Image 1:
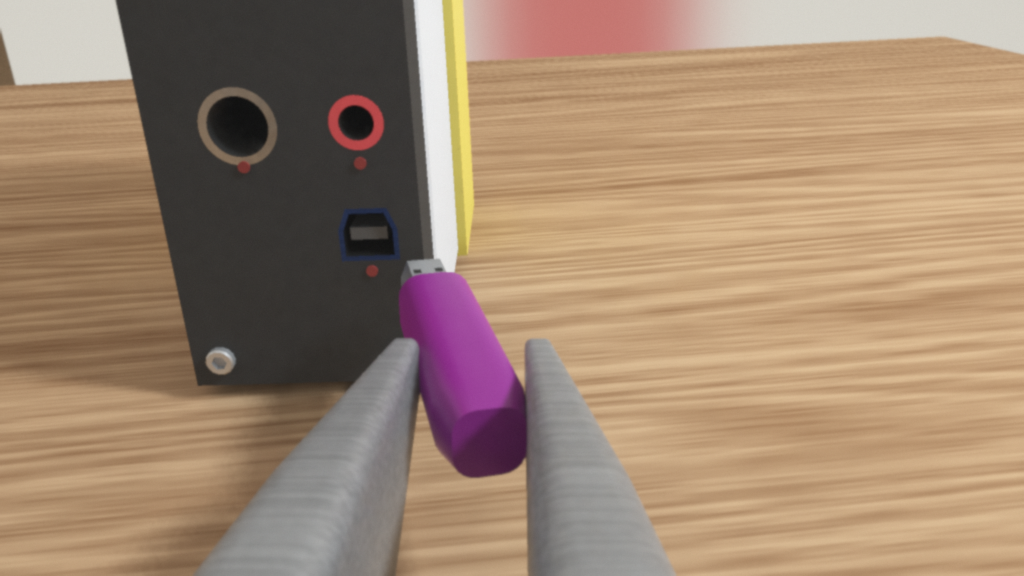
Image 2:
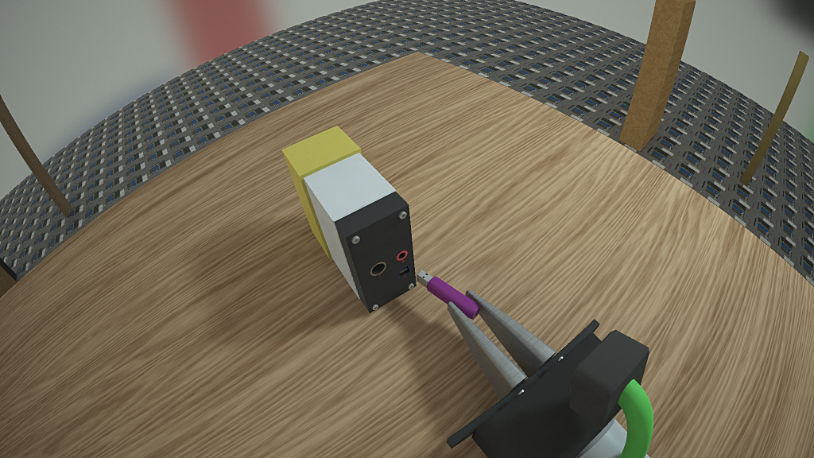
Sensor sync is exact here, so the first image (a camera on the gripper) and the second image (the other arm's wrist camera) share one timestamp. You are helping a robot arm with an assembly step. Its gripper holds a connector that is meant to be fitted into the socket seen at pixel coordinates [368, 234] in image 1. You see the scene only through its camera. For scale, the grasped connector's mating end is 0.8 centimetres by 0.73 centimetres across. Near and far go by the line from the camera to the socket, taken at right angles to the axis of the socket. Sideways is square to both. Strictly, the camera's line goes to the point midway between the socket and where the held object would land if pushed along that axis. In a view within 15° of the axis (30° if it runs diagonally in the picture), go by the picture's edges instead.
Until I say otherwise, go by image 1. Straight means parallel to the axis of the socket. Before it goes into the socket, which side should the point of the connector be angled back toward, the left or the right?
It should be angled back toward the right.

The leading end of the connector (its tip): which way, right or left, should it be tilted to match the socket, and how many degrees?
Right, 12°

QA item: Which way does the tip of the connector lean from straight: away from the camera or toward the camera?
The tip leans 7° away from the camera.

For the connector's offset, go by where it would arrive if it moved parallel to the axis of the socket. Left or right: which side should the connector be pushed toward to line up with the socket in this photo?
left

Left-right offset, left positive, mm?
-11 mm

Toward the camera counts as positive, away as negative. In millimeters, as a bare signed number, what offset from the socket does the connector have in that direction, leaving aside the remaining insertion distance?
-2

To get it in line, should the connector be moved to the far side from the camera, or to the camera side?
To the camera side, 2 mm.
